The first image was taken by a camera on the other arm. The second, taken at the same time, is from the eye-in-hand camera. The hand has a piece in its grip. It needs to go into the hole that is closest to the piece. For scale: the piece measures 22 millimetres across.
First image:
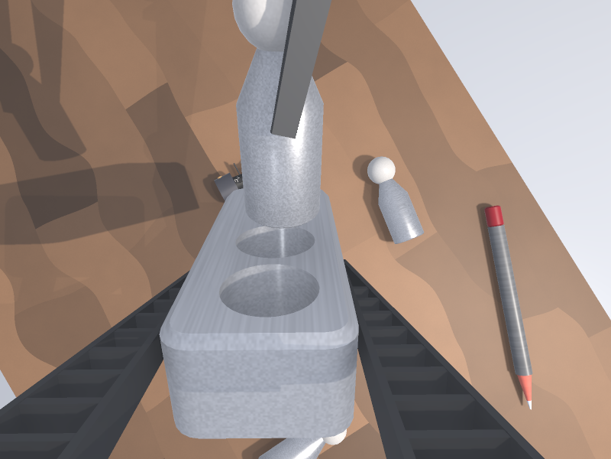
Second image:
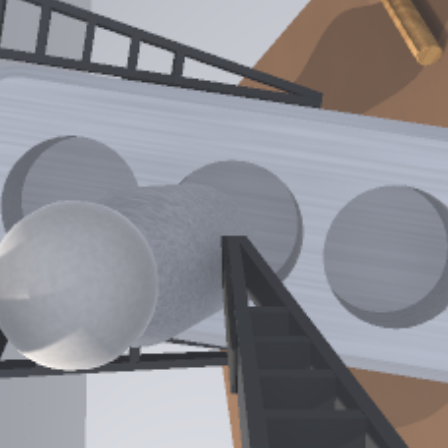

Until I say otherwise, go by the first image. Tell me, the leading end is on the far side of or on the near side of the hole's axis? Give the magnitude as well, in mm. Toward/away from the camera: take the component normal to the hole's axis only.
near side, 6.3 mm
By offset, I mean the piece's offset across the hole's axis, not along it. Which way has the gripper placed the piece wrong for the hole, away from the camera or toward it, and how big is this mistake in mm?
Toward the camera, 6.3 mm.
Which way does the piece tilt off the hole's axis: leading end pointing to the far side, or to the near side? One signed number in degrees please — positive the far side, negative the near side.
+13
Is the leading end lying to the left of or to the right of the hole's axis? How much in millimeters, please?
right, 2.5 mm
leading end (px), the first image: (282, 207)
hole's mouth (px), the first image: (275, 240)
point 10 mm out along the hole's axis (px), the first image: (274, 211)
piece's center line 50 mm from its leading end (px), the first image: (277, 19)
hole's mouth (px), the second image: (232, 231)
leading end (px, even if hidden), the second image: (192, 249)
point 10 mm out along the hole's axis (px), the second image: (231, 236)
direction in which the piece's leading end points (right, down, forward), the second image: [0.26, 0.03, 0.97]
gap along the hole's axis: 13.3 mm
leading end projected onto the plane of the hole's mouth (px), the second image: (195, 242)
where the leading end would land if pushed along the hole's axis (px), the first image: (283, 248)
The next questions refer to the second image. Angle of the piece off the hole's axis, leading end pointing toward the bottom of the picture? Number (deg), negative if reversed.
+1
